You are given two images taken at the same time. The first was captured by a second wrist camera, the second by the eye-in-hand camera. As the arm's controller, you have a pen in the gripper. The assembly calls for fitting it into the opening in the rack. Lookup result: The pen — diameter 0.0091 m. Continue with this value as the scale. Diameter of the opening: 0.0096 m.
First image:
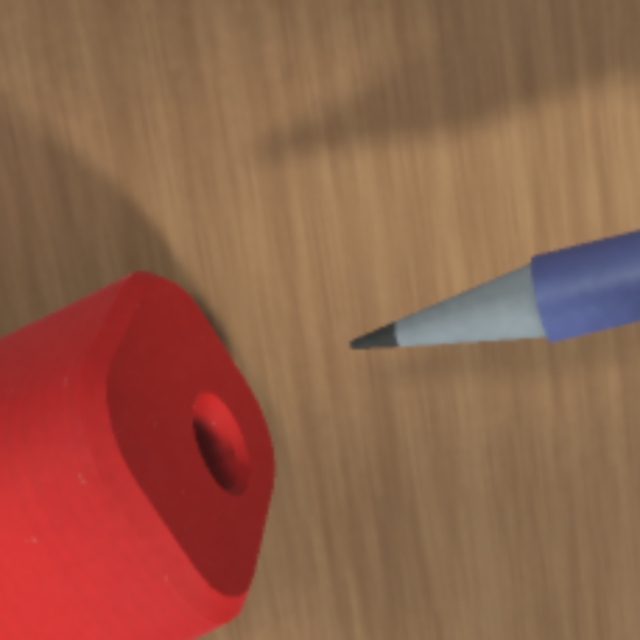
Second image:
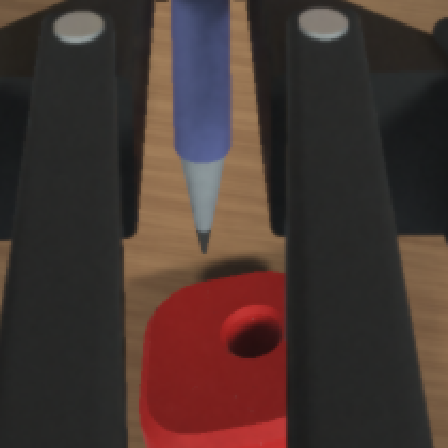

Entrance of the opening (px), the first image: (221, 443)
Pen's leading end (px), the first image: (351, 345)
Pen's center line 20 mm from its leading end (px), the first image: (534, 300)
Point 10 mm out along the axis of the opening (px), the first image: (304, 401)
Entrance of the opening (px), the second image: (252, 330)
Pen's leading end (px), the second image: (204, 251)
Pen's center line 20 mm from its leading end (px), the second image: (202, 148)
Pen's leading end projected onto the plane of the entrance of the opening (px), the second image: (226, 346)
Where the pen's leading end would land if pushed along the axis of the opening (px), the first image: (195, 422)
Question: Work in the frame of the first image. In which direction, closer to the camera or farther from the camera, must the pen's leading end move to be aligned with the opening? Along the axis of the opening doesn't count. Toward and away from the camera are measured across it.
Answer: Farther
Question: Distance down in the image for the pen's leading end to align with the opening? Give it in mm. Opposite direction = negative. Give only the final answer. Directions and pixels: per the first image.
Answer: +3.1
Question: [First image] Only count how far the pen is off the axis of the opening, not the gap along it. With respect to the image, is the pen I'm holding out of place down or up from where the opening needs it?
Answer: up
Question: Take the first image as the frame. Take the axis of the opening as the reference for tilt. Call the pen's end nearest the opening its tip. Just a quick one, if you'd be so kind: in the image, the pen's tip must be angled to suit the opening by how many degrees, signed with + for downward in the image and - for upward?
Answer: +12°
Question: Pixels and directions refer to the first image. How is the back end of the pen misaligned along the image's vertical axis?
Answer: Tilted down
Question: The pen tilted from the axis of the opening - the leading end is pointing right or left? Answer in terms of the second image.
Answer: Left
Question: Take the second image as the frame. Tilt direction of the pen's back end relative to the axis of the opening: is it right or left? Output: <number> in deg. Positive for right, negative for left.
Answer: +10
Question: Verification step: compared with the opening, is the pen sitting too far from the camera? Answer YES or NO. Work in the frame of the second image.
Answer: NO
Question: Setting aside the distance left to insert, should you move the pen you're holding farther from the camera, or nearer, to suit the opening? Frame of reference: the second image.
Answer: Farther
